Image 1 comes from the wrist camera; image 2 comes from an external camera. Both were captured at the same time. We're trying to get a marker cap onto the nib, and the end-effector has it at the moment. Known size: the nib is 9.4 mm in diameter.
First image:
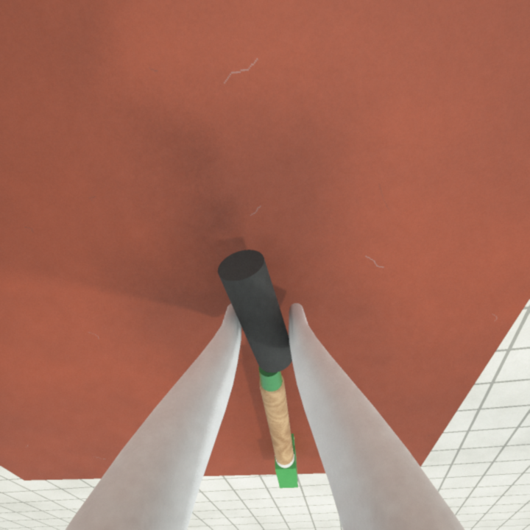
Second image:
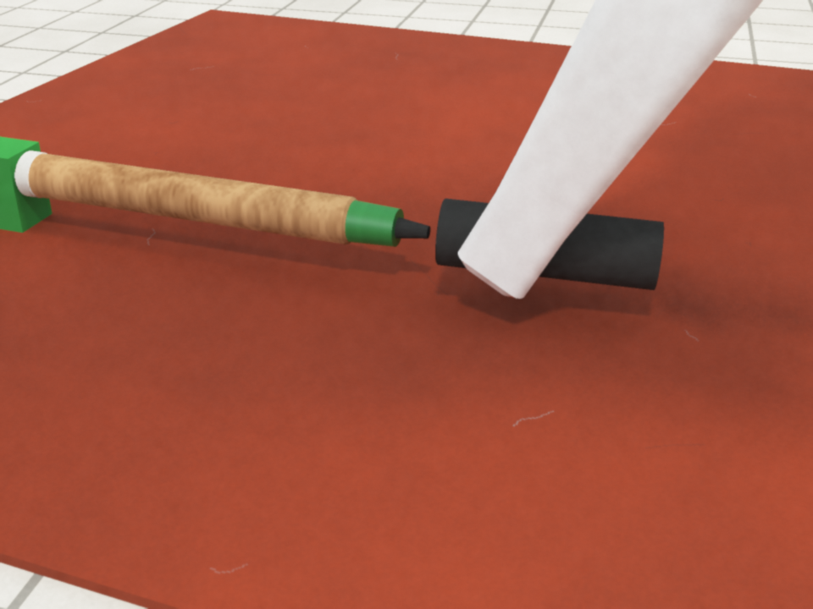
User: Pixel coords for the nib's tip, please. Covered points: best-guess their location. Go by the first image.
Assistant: (267, 357)
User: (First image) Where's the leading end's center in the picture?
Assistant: (275, 356)
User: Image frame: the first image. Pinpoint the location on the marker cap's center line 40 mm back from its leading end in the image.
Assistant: (245, 277)
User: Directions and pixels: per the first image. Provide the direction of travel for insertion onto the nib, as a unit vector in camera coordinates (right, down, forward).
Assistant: [0.11, 0.76, 0.64]
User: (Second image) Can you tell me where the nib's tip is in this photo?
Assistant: (428, 232)
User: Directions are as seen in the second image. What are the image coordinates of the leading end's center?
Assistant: (440, 231)
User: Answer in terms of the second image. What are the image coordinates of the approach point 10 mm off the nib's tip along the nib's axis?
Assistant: (473, 238)
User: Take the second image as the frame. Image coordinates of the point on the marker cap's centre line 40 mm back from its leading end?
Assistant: (632, 253)
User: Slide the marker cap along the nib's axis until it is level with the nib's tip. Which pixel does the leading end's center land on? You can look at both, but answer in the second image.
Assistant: (423, 229)
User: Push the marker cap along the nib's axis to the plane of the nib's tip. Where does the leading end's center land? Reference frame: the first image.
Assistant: (276, 361)
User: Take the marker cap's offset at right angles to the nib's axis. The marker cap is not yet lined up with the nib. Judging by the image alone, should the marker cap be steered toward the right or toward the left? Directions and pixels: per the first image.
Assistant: Toward the left
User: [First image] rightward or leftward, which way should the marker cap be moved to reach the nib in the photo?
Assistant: leftward
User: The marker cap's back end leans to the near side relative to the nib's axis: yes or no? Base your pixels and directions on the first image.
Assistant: no
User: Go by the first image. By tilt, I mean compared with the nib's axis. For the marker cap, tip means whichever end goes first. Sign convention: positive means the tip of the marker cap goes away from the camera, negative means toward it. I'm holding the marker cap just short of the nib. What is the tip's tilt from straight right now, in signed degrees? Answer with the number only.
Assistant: -3
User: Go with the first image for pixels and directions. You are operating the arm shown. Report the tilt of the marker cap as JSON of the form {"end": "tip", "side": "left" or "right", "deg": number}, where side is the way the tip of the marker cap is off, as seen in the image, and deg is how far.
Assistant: {"end": "tip", "side": "right", "deg": 8}
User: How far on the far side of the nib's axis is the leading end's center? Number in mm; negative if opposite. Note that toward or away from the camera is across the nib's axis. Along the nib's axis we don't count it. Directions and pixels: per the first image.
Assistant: -3
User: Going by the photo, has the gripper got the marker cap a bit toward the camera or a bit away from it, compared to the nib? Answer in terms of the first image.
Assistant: A bit toward the camera, 3 mm.
